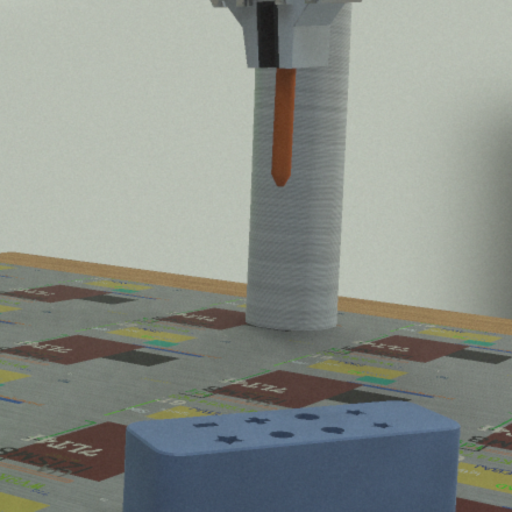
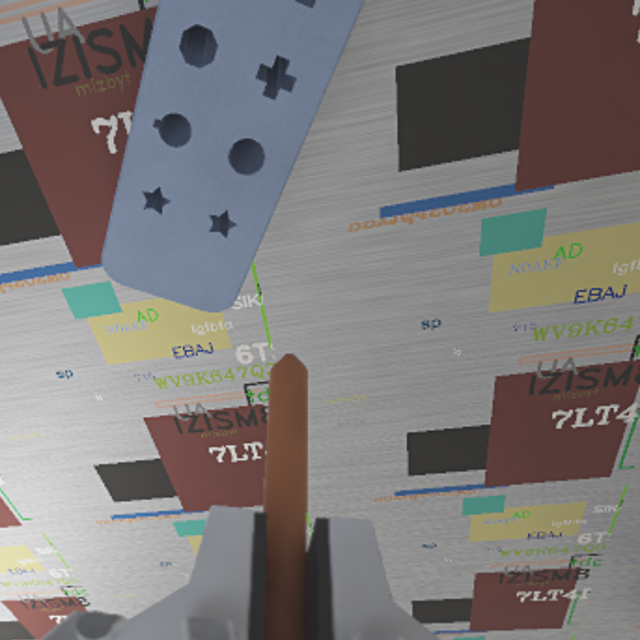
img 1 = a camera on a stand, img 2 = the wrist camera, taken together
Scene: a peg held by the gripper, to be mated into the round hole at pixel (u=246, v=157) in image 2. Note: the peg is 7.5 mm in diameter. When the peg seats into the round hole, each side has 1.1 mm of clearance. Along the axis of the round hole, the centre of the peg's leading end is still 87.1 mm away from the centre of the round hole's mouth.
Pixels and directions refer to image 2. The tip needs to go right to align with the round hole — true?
no
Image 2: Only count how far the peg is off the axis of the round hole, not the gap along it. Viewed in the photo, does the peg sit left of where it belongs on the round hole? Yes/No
No
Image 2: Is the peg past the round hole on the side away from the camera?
No
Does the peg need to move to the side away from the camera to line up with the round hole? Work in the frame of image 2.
Yes
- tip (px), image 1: (280, 186)
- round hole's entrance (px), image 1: (307, 416)
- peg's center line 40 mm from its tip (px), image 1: (285, 80)
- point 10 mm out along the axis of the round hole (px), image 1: (308, 390)
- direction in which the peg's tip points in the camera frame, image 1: [-0.05, 1.00, 0.07]
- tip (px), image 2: (289, 358)
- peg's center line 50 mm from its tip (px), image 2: (283, 574)
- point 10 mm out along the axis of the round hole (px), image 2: (244, 177)
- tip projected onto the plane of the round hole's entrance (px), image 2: (295, 129)
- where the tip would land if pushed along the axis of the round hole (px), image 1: (269, 412)
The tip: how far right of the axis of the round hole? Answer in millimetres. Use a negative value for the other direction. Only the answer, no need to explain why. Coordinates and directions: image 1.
-14
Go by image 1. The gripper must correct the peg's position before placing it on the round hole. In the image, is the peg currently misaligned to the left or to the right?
To the left
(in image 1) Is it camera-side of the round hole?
No.
